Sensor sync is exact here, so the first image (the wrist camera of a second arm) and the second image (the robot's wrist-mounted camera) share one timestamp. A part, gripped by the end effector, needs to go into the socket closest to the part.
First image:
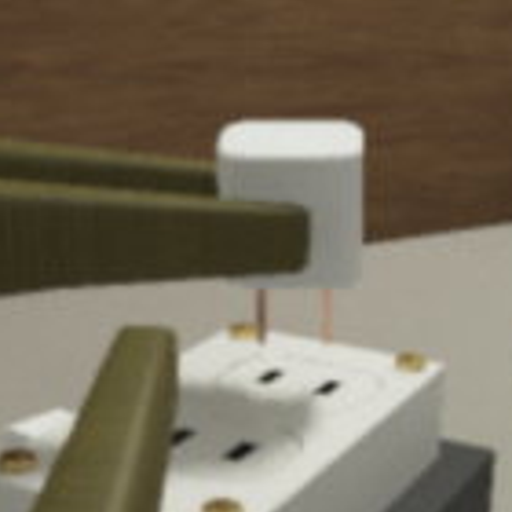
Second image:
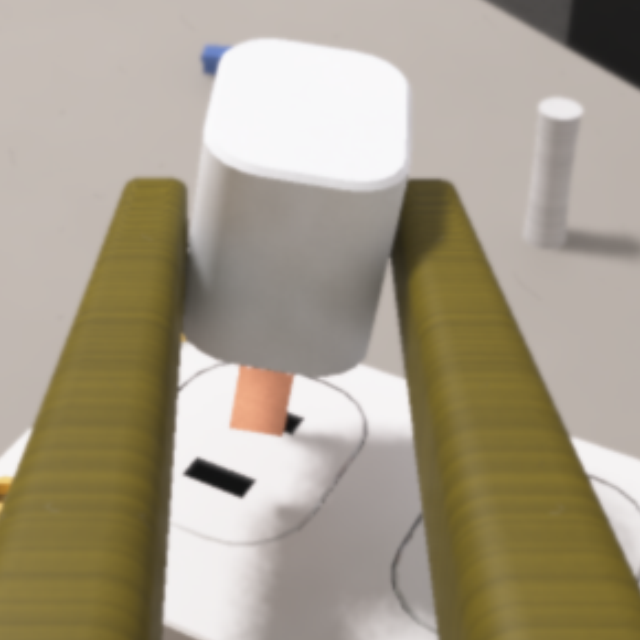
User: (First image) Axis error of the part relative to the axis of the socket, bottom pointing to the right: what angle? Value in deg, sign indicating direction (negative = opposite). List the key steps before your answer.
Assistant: Bottom at [295, 340]
30 mm back along its center line: [291, 195]
If it were straight, that would be at [300, 190]
The difference has a component of 8.4 px to the left
At about 5.32 px/mm, that's 8.4 / 5.32 = 1.6 mm
Its top leans asin(1.6 / 30) = 3° that way, so its bottom points to the right
=> 3
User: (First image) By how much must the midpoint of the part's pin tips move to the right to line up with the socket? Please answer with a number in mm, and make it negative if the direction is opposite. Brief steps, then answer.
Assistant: Bottom at [295, 340], socket at [298, 382]
Gap along the axis ≈ 9.4 mm
Pushed straight in, it lands at [293, 385]
Its miss has a component of 5.1 px to the left
Scale that way ≈ 5.06 px/mm
Offset = 5.1 / 5.06 = 1.0 mm
=> 1.0
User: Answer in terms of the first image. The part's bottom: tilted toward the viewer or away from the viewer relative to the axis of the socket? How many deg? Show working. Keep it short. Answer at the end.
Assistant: If it were straight, the part would be seen about 71° from end-on
It's seen about 64° from end-on
Its top leans 71 - 64 = 7° toward the viewer, so its bottom points away from the viewer
=> 7 degrees away
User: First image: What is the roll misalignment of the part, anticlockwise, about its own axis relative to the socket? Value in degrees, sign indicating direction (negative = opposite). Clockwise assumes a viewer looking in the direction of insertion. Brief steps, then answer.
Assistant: Across its bottom, its midline runs from [258, 340] to [331, 340]
Matched to the socket, that would run from [262, 333] to [328, 346]
So it's rolled about 23° anticlockwise
=> 23
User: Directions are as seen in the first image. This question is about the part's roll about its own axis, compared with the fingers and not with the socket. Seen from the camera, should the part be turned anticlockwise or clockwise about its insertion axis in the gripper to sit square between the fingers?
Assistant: Anticlockwise
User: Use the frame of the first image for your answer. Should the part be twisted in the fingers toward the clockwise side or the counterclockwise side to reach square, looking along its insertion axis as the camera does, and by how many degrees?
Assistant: the counterclockwise side, 5 degrees
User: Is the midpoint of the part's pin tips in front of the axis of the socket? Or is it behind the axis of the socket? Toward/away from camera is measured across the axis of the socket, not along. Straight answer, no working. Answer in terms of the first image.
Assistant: in front
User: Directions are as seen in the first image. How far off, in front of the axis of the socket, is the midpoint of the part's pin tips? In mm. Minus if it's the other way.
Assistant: 1.9
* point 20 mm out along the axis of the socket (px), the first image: [302, 285]
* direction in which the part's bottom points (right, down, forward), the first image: [0.01, 0.92, 0.40]
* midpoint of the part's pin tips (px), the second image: [260, 392]
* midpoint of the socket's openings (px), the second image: [244, 445]
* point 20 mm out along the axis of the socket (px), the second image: [245, 316]
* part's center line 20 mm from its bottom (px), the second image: [284, 263]
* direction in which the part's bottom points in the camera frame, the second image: [-0.13, 0.83, 0.54]
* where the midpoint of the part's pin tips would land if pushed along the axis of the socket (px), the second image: [260, 452]
